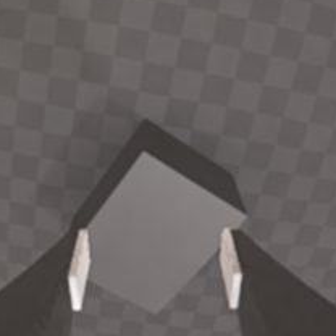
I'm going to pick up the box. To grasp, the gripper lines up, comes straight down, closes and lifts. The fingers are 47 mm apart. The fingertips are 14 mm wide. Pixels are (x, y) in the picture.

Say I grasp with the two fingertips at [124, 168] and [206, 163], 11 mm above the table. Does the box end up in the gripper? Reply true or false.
false
